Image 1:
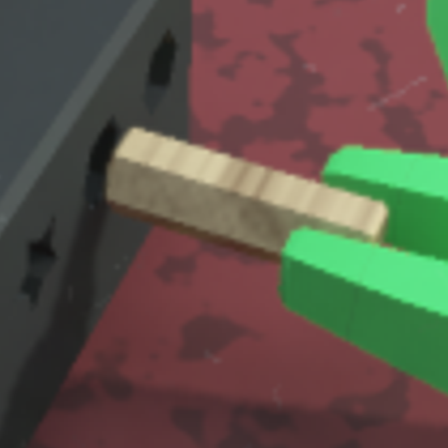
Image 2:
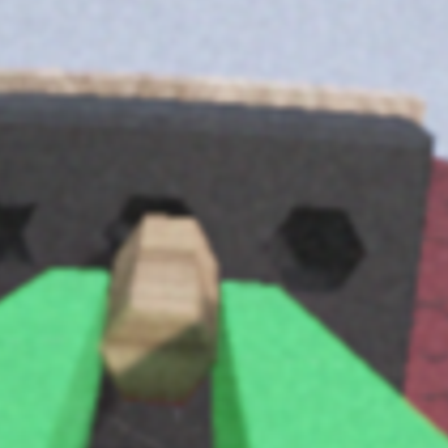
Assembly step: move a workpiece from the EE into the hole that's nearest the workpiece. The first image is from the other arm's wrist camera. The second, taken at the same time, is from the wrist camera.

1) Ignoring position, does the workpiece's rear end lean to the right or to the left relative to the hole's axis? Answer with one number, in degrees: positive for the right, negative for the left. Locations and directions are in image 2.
-1
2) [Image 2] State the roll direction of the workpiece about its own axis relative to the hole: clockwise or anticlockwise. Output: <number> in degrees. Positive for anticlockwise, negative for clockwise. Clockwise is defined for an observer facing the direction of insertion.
-2
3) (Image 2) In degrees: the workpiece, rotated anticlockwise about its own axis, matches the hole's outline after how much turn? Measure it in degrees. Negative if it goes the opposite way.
2
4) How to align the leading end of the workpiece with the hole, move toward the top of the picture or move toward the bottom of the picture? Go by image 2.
up
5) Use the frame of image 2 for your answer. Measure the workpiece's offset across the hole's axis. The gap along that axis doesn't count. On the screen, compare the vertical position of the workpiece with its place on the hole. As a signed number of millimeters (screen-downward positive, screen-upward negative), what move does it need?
-2.5 mm
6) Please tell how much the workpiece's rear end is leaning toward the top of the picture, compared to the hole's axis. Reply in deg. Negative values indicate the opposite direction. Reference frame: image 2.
-1
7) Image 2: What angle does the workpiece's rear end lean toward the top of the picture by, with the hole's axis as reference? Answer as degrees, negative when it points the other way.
-1
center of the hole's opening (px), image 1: (102, 163)
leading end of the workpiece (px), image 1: (119, 168)
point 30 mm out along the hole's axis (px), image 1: (275, 212)
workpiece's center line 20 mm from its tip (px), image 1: (231, 203)
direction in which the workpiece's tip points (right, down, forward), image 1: [-0.93, -0.28, 0.23]
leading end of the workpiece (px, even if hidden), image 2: (166, 258)
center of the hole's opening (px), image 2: (154, 240)
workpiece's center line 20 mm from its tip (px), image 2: (163, 295)
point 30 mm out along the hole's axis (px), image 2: (149, 291)
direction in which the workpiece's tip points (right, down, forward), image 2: [-0.07, -0.42, 0.91]
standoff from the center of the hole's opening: 2.0 mm
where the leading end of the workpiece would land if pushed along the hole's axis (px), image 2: (166, 255)
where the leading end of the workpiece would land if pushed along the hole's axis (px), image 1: (107, 165)
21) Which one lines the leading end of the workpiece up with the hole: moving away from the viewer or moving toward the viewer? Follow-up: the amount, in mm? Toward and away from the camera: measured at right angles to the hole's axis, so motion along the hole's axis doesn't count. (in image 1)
3.1 mm toward
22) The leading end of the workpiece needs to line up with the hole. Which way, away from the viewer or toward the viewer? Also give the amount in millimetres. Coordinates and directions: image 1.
3.1 mm toward
